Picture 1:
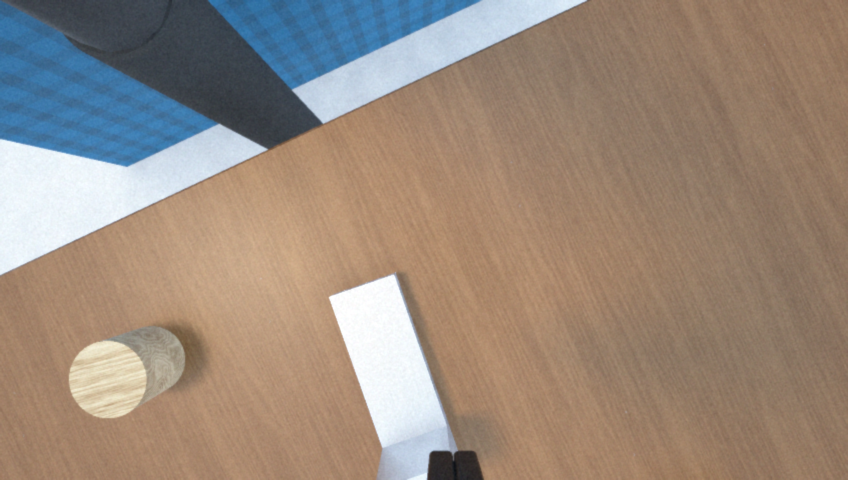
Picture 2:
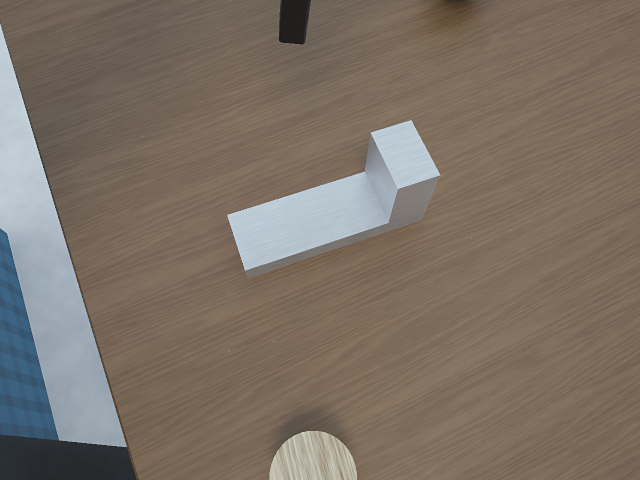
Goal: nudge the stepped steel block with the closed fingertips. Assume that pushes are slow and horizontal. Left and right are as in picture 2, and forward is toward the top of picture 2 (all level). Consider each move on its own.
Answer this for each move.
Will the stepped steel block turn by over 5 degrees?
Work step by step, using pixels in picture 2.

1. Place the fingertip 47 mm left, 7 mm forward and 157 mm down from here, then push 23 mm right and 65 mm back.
Center of mass: (354, 200)
Path: (244, 176) to (270, 250)
Looking along the push, its line passes 72 mm right of the center of mass.
Pushing on the right turns it counterclockwise.
Answer: Yes.

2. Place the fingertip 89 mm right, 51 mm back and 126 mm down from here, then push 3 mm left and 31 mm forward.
Center of mass: (354, 200)
Path: (424, 224) to (417, 185)
Looking along the push, its line passes 46 mm right of the center of mass.
Pushing on the right turns it counterclockwise.
Answer: Yes.
